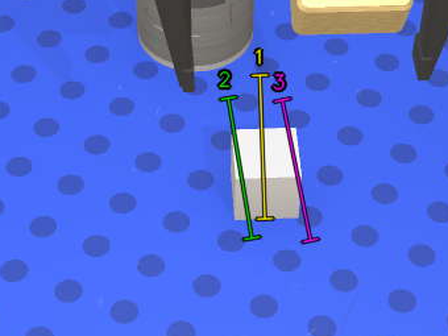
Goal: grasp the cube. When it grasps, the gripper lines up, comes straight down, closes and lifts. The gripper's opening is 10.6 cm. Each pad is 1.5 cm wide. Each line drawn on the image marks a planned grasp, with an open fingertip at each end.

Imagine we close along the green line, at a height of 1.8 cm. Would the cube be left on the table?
No
